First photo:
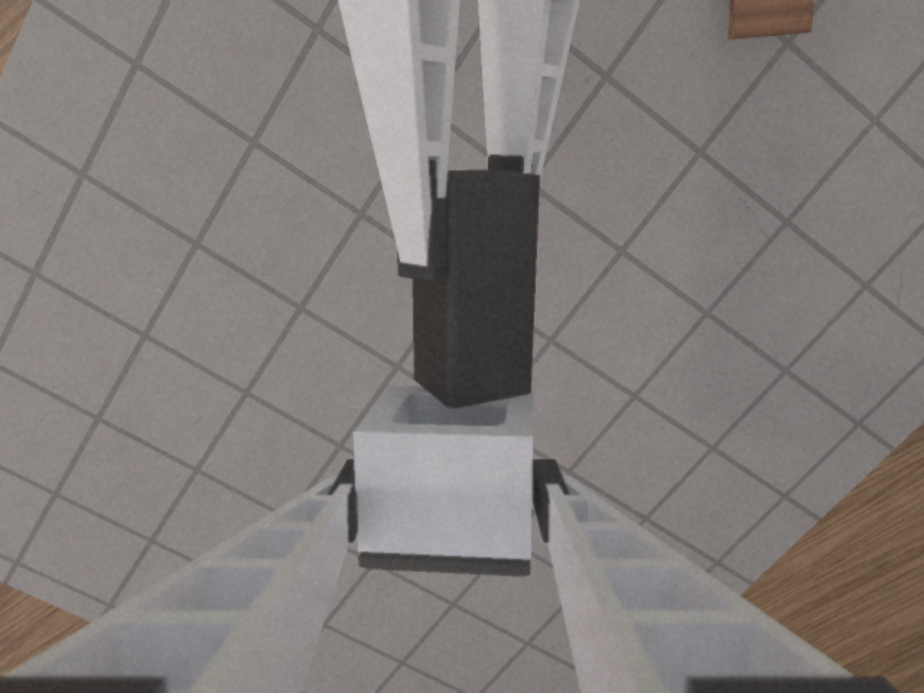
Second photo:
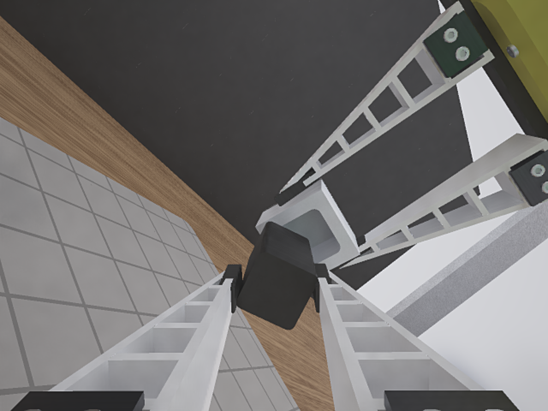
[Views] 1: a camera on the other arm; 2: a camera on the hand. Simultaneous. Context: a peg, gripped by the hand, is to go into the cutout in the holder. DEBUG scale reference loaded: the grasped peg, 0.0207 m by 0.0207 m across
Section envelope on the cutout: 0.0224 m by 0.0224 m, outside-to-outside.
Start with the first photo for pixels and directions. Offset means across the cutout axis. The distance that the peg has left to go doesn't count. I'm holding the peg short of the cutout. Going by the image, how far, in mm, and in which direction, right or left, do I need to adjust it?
4.0 mm, left
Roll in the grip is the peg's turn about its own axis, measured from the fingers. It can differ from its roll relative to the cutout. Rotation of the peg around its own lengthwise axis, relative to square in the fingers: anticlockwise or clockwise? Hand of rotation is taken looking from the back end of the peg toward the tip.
Clockwise
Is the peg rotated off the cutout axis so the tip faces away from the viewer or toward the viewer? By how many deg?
7° away
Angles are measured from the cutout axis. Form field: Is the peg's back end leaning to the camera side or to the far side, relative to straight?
The back end leans 7° to the camera side.
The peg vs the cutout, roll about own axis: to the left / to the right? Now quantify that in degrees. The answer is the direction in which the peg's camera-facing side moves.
33° right
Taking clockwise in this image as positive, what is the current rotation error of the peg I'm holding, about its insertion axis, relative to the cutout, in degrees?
-33°
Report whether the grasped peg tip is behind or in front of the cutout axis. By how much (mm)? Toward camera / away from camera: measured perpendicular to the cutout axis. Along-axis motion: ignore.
12.4 mm behind
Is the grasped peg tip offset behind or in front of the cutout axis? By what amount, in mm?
12.4 mm behind
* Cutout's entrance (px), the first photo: x=452, y=408
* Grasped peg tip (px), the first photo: x=471, y=385
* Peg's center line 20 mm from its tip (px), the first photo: x=472, y=298
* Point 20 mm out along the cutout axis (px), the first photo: x=451, y=312
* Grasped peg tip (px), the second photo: x=278, y=250
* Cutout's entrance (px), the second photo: x=307, y=240
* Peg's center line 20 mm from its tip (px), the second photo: x=278, y=265
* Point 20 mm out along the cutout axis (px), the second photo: x=305, y=258
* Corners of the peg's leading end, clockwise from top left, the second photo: x=267, y=219, x=311, y=240, x=289, y=281, x=247, y=260
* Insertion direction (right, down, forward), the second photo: [0.10, -0.24, 0.96]
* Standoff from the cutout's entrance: 1.6 mm
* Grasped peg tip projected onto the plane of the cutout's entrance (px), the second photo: x=279, y=249
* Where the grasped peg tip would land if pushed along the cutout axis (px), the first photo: x=471, y=391
